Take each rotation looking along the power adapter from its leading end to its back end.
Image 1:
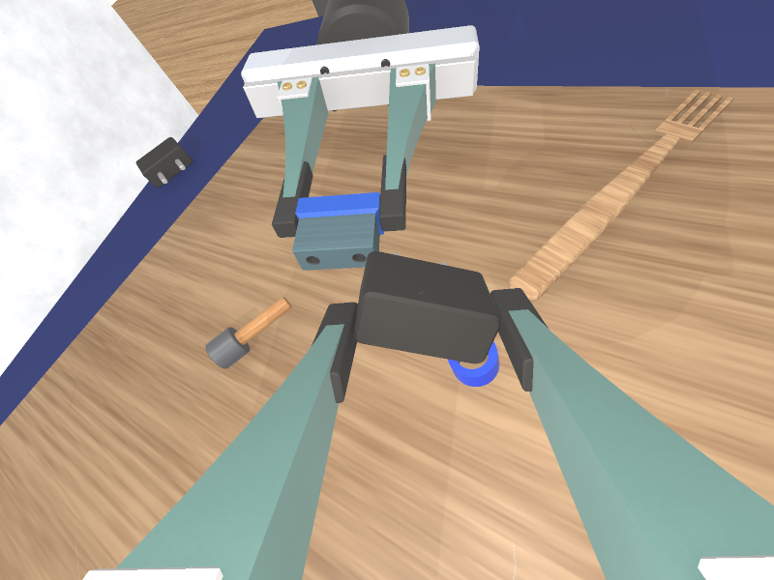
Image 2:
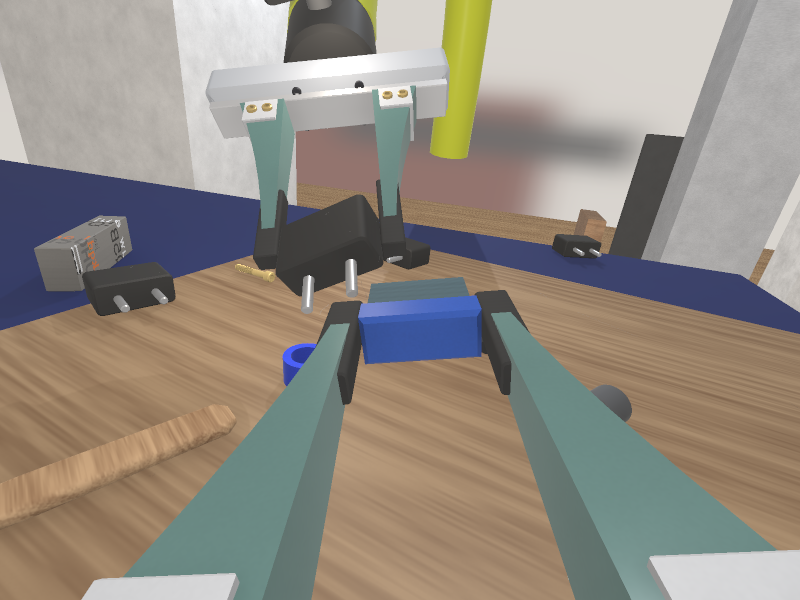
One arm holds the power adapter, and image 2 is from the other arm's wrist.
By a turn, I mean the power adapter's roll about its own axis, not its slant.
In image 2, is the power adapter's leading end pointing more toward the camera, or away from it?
Toward
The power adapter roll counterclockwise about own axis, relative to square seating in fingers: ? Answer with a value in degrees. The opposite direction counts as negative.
+19
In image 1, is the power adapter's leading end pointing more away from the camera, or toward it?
Away
